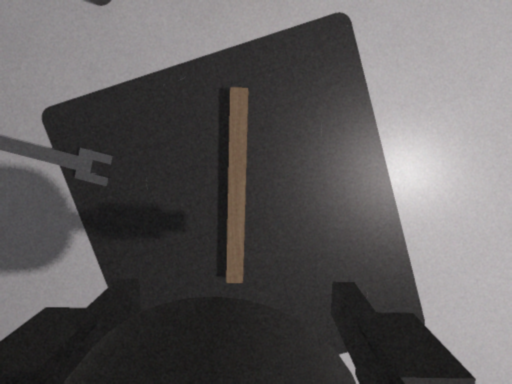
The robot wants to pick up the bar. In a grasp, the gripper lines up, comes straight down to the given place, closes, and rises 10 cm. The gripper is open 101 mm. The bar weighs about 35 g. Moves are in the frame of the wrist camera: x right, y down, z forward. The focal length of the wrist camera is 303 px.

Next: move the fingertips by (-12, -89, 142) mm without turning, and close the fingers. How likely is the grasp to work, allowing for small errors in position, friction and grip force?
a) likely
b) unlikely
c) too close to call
a
